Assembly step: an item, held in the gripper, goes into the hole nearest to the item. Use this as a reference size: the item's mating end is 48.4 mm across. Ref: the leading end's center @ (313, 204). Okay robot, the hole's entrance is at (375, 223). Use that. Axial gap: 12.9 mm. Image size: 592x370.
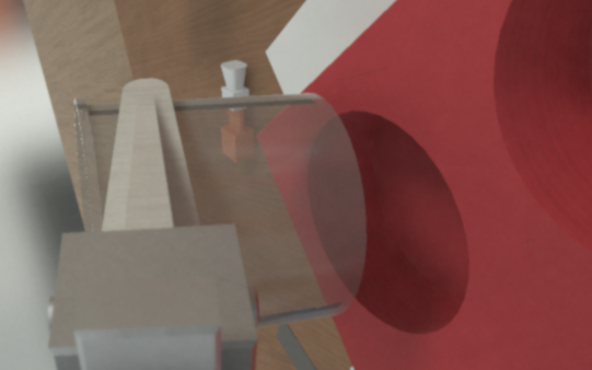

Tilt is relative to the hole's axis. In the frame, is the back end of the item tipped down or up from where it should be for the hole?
up
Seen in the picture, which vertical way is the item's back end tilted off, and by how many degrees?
Up, 12°
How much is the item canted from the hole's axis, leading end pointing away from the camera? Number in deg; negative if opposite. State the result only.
-7
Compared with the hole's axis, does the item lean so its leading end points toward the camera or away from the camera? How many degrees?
Toward, 7°
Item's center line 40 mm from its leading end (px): (133, 224)
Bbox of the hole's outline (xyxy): [307, 110, 468, 333]
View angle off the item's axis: 69°
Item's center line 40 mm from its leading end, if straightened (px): (146, 260)
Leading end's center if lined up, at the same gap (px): (326, 240)
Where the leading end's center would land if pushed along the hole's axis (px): (363, 187)
